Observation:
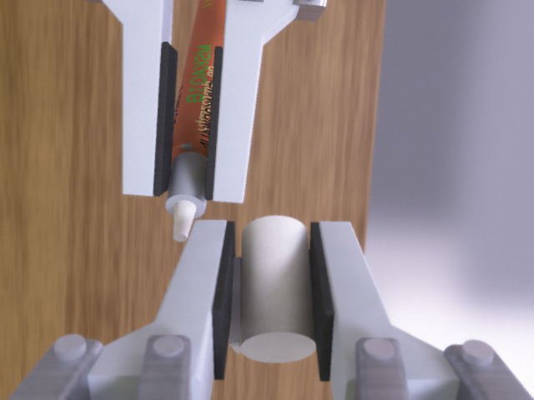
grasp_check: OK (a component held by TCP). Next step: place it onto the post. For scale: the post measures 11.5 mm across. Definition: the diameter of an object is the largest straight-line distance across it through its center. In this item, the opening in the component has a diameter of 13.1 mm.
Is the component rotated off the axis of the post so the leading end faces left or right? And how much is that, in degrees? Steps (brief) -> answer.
Leading end at [274, 234]
20 mm back along its center line: [277, 308]
If it were straight, that would be at [272, 306]
The difference has a component of 5.6 px right
At about 4.52 px/mm, that's 5.6 / 4.52 = 1.2 mm
Its tail end leans asin(1.2 / 20) = 3° that way, so its leading end points left
Answer: left, 3 degrees
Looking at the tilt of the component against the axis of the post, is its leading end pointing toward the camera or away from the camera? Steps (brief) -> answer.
If it were straight, the component would be seen about 53° from end-on
It's seen about 56° from end-on
Its tail end leans 56 - 53 = 3° away from the camera, so its leading end points toward the camera
Answer: toward
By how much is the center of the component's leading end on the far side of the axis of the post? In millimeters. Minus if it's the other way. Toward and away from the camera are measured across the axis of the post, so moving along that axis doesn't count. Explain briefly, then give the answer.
Leading end at [274, 234], post at [180, 237]
Gap along the axis ≈ 1.9 mm
Pushed straight on, it lands at [274, 228]
Its miss has a component of 19.2 px toward the camera
Scale that way ≈ 2.41 px/mm
Offset = 19.2 / 2.41 = 8.0 mm
Answer: -8.0
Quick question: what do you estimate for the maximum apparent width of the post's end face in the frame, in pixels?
14 px
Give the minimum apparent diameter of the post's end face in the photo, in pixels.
8 px
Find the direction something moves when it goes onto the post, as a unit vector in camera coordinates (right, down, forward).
[0.04, -0.76, 0.65]
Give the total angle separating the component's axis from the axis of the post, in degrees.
4 degrees
